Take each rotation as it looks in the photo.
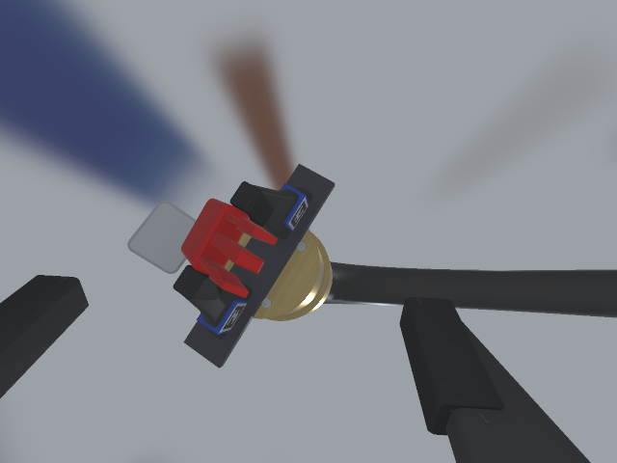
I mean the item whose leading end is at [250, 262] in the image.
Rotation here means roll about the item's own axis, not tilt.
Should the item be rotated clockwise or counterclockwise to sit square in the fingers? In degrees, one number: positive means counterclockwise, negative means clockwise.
-4
